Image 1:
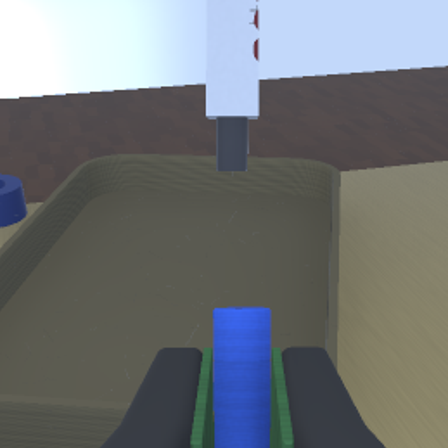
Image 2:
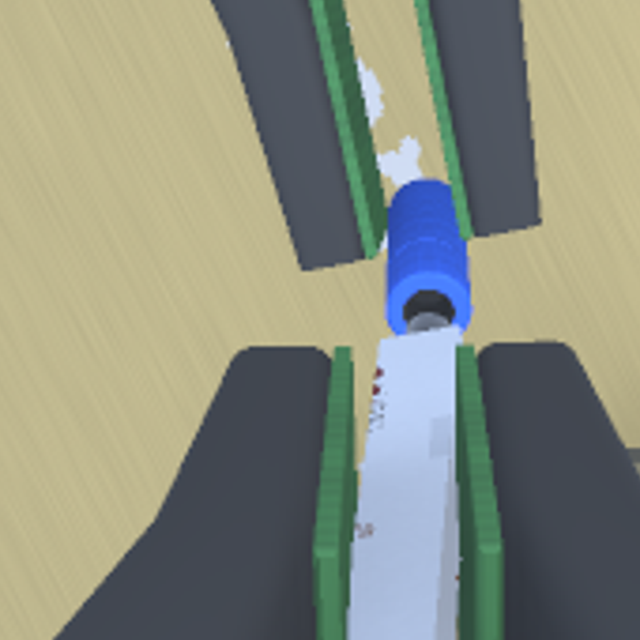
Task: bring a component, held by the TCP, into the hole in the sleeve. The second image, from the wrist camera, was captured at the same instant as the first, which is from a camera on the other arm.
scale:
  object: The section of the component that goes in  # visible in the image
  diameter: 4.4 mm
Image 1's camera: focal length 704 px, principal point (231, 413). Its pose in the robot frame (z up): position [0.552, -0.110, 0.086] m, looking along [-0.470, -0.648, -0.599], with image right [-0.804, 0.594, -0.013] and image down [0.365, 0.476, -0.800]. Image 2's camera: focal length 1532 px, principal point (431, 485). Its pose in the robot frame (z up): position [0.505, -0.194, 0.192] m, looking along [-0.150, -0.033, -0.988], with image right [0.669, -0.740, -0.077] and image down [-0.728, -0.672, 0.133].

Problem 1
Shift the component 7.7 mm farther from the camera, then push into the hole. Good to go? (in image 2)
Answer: Not yet. Tilt the component's back end 2.5 degrees right and 8.7 degrees farther from the camera, pivoting on its tip. Then make that move, and push it straight in.
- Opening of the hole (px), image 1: (241, 307)
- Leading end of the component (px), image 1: (231, 171)
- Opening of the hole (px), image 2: (428, 312)
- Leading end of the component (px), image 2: (429, 335)
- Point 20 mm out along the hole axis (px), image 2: (431, 414)
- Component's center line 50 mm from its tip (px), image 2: (400, 618)
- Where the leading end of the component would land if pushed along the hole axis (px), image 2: (426, 244)
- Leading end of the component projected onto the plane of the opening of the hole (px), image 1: (232, 309)
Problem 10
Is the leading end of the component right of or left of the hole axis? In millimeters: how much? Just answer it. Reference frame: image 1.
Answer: Left, 1.4 mm
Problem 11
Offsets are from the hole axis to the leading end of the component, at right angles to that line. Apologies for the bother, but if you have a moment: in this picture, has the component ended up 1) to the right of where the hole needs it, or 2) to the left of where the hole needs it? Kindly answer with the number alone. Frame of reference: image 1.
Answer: 2
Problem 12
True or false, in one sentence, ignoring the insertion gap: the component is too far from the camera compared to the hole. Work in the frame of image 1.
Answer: False, it is not too far from the camera.
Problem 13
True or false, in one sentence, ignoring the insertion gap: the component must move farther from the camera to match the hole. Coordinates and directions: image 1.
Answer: True, it must move farther from the camera.
